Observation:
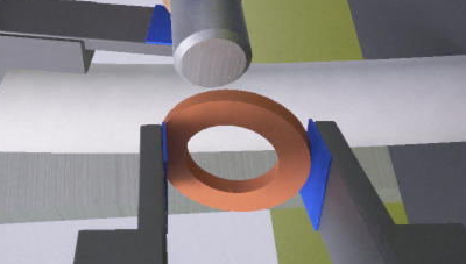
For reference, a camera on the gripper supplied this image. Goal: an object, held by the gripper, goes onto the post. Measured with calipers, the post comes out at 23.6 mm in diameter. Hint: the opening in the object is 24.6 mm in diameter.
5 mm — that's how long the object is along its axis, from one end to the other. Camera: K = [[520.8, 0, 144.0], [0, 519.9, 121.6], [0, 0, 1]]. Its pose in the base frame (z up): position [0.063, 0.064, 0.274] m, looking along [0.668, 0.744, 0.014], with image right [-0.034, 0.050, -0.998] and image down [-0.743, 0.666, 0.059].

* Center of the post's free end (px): x=213, y=64
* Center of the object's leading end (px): x=232, y=148
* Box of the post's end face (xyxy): [180, 38, 246, 87]
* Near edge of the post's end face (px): x=209, y=39
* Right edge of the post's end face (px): x=246, y=59
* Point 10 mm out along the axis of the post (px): x=216, y=87
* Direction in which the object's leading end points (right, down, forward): [0.23, -0.64, 0.73]
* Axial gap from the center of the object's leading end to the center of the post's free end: 29 mm
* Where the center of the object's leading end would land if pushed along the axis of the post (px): x=221, y=75
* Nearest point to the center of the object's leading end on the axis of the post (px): x=222, y=137
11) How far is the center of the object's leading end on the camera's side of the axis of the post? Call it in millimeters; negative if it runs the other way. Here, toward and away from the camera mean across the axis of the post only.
-5
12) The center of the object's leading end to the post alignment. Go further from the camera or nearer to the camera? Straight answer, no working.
Nearer
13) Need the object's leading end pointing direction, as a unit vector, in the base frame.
[0.96, 0.13, -0.26]
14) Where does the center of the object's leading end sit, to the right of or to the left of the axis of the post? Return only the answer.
Right
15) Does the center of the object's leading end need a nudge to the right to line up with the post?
No
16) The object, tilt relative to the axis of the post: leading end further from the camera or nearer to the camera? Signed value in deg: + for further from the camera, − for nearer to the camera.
9
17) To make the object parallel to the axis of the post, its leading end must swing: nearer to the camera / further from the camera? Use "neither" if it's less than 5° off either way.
Nearer
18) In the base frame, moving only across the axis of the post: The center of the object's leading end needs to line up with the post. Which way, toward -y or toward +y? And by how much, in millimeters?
5 mm -y
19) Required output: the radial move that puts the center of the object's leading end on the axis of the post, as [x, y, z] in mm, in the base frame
[0.1, -4.9, 2.8]
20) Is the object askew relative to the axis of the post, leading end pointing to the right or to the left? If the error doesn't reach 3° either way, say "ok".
Right
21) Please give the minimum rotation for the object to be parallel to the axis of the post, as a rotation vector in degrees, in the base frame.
[0, -13, -7]
